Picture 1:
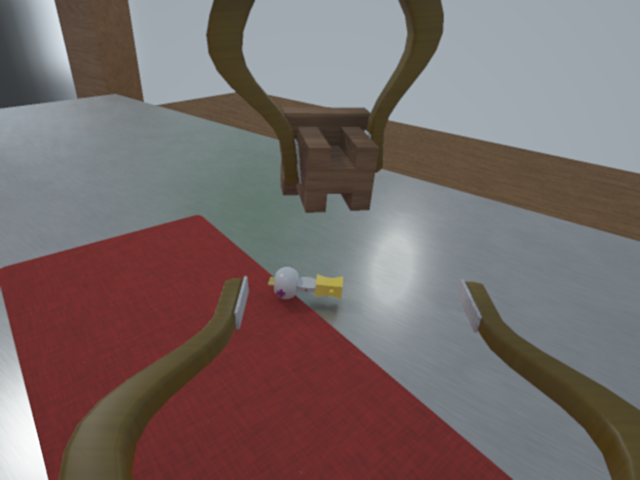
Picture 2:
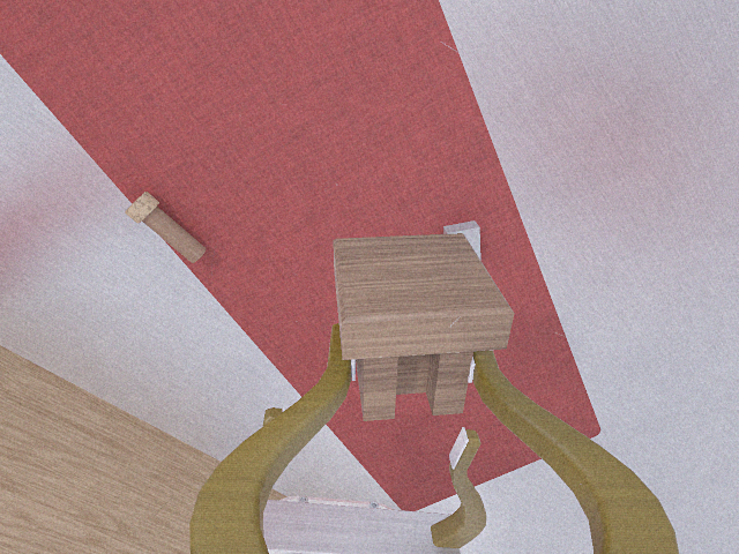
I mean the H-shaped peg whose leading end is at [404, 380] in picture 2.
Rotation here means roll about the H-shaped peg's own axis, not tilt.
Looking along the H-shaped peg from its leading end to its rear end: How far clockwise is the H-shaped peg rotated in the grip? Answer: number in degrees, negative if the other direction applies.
7
